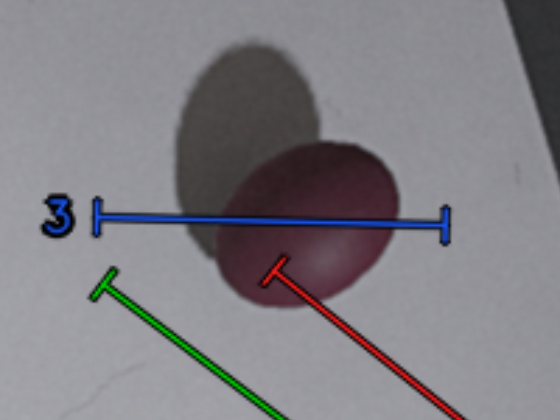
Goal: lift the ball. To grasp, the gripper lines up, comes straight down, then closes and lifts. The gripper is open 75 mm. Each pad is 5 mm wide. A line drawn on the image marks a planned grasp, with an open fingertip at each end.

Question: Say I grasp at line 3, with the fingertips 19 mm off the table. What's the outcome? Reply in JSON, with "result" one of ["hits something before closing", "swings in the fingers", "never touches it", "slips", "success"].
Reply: {"result": "success"}
